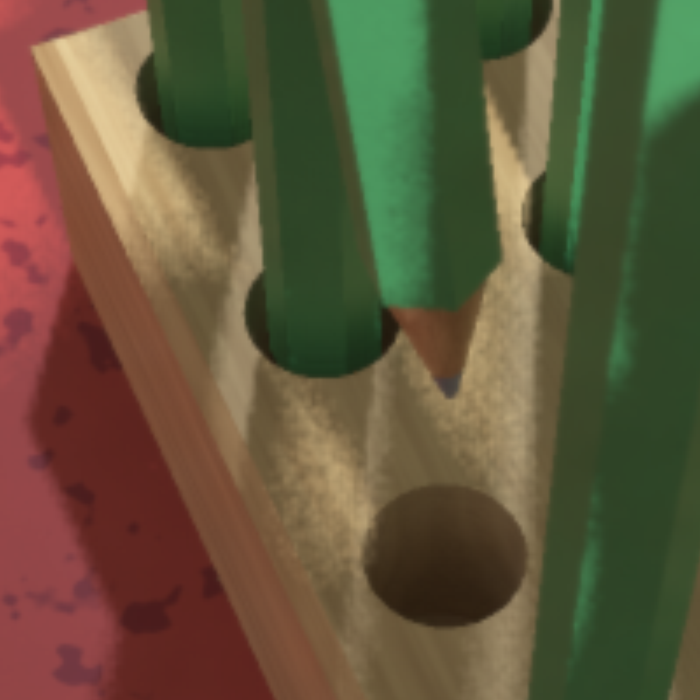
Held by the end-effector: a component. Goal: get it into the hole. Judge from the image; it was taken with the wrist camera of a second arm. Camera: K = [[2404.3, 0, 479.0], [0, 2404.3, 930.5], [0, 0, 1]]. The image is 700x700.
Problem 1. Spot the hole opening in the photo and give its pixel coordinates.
[445, 555]

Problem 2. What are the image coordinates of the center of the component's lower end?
[450, 393]

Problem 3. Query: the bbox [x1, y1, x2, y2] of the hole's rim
[362, 484, 527, 628]

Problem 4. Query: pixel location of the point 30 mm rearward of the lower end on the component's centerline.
[409, 119]

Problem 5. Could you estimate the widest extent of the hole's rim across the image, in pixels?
166 px

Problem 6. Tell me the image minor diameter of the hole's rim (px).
143 px

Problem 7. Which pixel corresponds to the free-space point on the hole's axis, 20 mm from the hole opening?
[449, 422]

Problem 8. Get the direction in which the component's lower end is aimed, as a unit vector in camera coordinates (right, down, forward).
[0.08, 0.38, 0.92]

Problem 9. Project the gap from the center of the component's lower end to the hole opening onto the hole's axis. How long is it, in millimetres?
24.9 mm

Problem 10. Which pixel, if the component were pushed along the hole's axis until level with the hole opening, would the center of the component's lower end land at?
[444, 562]

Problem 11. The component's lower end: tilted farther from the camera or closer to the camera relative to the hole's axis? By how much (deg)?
closer, 1 deg

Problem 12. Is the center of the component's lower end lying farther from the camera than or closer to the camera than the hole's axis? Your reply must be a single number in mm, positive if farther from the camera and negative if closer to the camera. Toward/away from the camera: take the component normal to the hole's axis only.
-0.7

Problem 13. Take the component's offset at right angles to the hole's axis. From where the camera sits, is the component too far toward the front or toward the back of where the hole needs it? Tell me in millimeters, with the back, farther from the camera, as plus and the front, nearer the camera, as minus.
-0.7 mm

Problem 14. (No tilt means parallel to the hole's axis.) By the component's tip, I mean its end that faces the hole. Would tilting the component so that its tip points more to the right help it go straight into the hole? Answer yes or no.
no

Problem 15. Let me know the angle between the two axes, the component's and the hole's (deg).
6 deg
